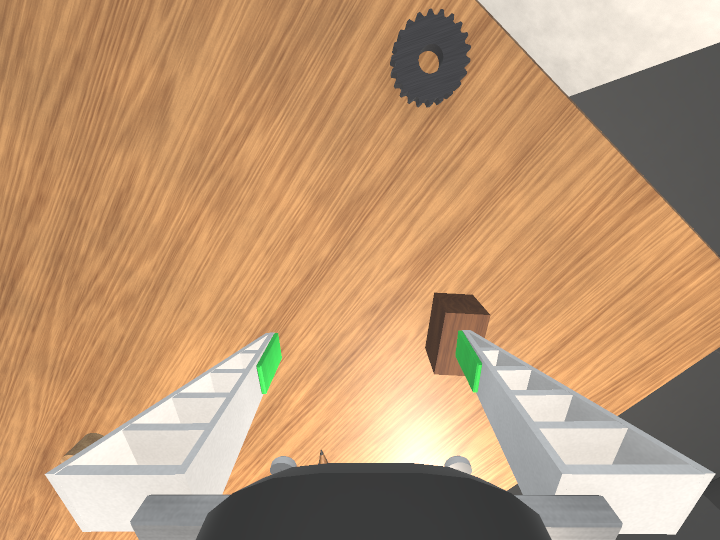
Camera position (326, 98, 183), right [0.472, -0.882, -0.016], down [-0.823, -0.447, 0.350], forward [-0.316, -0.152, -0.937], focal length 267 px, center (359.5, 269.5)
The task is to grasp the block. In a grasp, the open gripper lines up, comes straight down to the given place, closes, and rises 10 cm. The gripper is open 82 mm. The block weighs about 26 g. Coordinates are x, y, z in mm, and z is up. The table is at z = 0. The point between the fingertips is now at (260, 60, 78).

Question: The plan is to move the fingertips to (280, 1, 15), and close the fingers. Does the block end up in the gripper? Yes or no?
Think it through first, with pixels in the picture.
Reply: Open fingertips: (396, 303) and (515, 301)
Their height above the table: 15 mm
Way in: clear.
The fingers overlap it by 15 mm from their tips.
Width at the pads: 28 mm
Once gripped, the pads press on it head-on.
Weight: about 26 g
Center of mass: (453, 333), 23 mm horizontally from the middle of where it's gripped
The pads can hold that.
Answer: Yes
